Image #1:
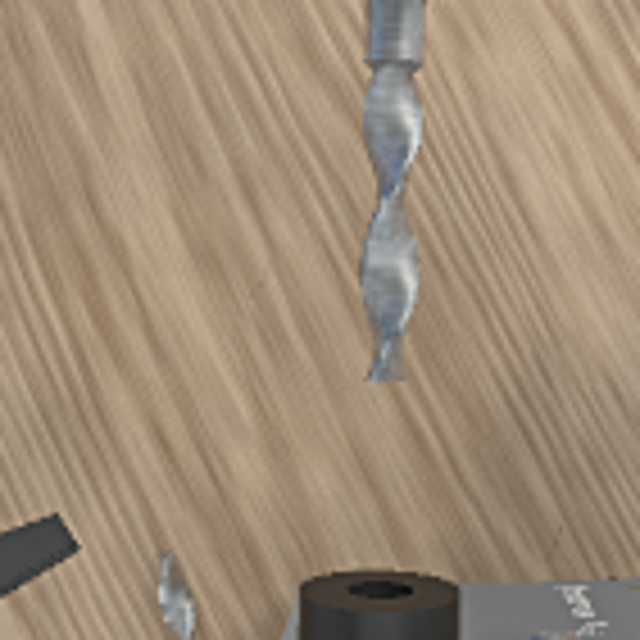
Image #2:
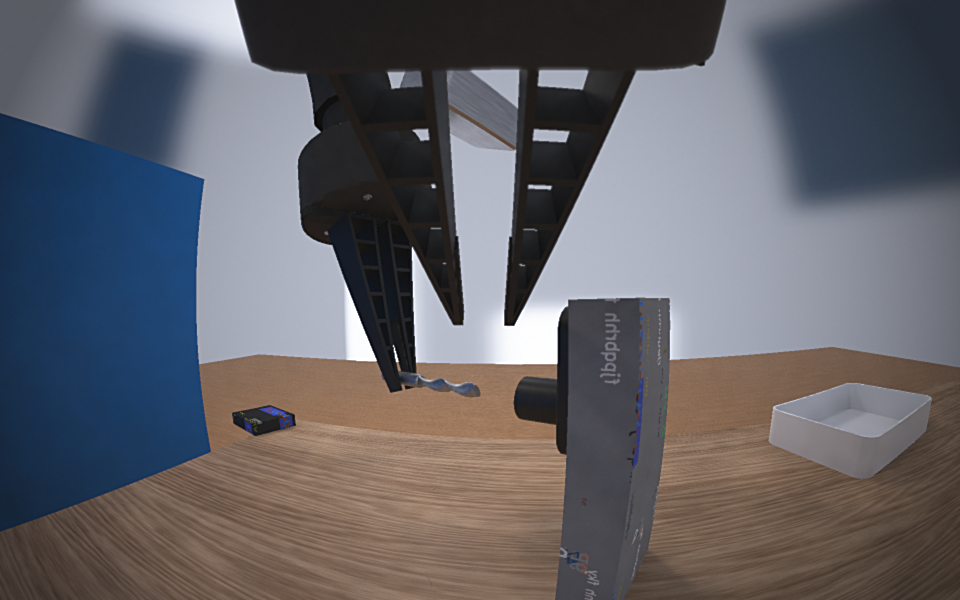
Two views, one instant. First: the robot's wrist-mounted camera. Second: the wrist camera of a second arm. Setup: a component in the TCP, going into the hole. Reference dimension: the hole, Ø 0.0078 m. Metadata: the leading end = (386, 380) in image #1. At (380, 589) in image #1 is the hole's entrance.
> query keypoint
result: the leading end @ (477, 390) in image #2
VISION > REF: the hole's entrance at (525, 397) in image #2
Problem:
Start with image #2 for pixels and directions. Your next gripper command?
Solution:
It's lined up and straight, so push it straight in.
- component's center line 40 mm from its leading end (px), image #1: (394, 44)
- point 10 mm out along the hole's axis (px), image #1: (381, 509)
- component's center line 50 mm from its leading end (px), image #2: (404, 378)
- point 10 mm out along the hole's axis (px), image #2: (505, 395)
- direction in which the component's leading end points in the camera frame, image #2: [0.80, -0.02, -0.60]
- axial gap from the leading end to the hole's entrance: 25.6 mm
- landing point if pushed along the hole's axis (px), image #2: (525, 397)
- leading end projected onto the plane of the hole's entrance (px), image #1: (381, 590)
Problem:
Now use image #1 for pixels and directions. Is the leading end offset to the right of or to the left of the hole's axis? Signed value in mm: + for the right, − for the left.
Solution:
0.2
